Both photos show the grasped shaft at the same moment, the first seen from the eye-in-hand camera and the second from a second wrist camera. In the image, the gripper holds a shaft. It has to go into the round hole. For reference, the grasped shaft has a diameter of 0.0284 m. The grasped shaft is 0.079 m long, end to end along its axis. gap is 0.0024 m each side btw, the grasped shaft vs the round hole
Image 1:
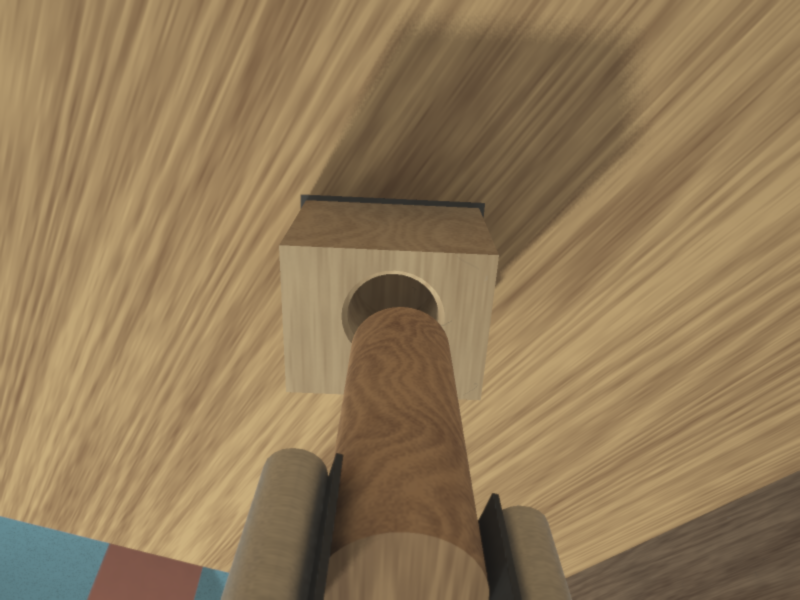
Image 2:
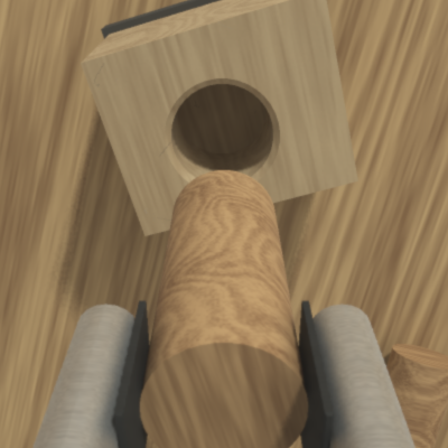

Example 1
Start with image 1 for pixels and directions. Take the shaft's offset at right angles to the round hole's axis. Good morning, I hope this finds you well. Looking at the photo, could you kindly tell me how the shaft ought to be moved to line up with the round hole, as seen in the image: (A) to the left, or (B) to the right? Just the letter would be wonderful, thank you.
A

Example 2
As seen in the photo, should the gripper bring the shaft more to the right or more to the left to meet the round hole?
It should bring it more to the left.

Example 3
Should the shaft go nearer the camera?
No

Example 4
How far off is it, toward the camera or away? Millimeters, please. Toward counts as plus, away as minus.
+10.2 mm

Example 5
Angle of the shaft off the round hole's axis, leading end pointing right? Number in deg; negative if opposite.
0

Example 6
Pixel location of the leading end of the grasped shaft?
(400, 351)

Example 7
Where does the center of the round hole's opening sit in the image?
(392, 318)

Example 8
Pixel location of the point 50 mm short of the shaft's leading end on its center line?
(400, 471)

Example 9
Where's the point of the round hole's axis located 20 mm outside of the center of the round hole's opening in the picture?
(391, 345)

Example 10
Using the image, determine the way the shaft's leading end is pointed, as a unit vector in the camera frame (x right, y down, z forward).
[0.00, -0.42, 0.91]

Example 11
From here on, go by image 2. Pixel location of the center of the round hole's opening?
(222, 138)

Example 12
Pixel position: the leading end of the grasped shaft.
(224, 219)

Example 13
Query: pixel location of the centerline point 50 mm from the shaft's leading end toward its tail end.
(224, 317)

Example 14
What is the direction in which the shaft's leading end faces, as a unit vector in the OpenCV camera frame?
[0.00, -0.52, 0.85]

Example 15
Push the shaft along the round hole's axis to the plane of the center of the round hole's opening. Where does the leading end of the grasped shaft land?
(223, 170)

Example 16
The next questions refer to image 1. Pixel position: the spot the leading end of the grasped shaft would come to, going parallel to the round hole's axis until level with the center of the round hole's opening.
(401, 292)
